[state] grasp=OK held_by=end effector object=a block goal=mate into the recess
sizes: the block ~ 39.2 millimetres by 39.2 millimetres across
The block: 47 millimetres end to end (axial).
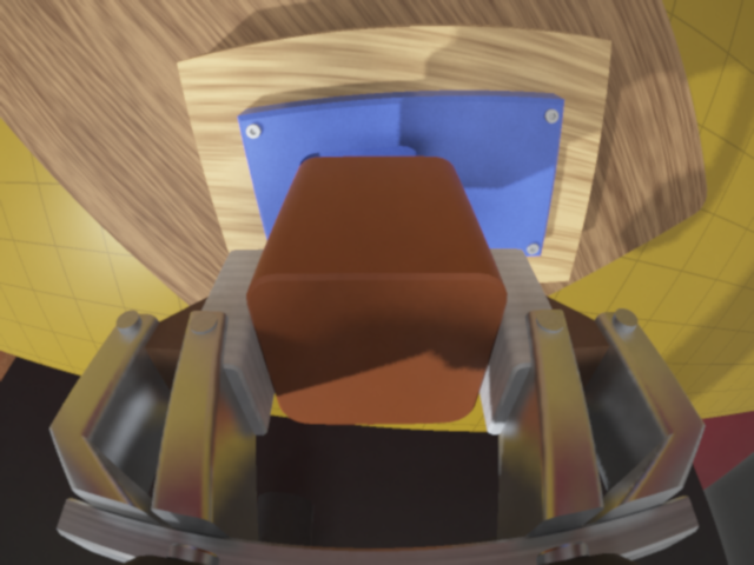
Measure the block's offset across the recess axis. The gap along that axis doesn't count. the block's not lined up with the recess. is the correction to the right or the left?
to the left
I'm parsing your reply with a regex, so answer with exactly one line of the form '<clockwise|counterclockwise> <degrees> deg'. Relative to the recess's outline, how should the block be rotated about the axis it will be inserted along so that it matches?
counterclockwise 4 deg
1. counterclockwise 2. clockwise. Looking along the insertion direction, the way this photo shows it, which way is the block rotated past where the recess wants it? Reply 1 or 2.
2
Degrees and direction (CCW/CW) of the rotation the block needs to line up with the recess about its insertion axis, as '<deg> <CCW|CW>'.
4 CCW
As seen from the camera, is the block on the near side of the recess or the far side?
near
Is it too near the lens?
Yes
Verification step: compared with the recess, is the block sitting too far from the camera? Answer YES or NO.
NO
